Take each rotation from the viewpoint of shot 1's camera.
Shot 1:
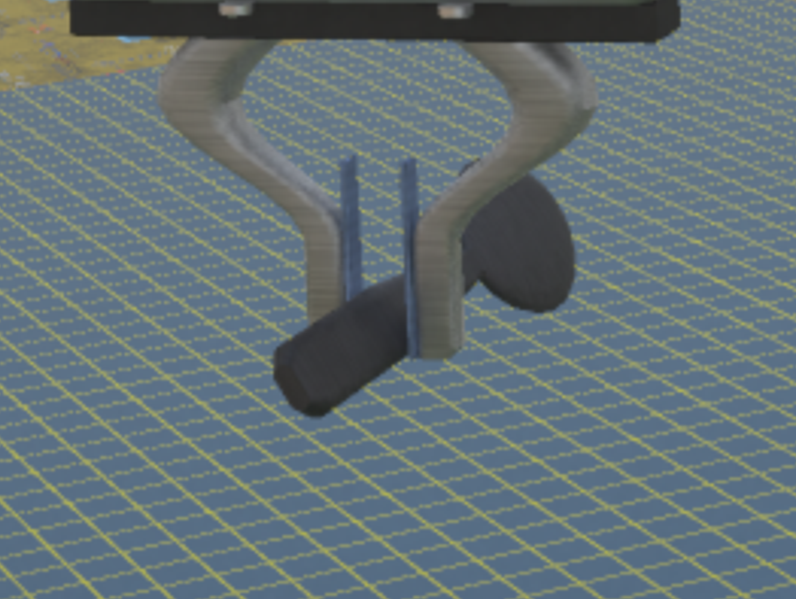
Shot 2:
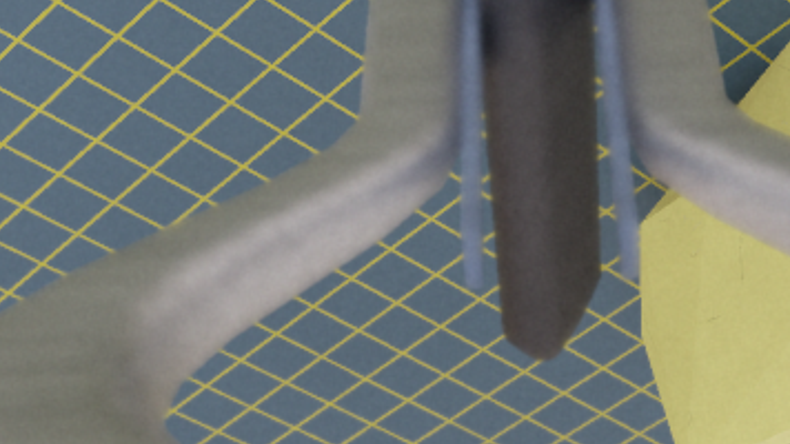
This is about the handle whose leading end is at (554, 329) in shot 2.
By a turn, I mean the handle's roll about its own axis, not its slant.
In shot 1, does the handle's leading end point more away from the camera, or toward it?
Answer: toward
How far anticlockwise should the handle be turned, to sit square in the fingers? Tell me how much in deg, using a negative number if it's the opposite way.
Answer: -31
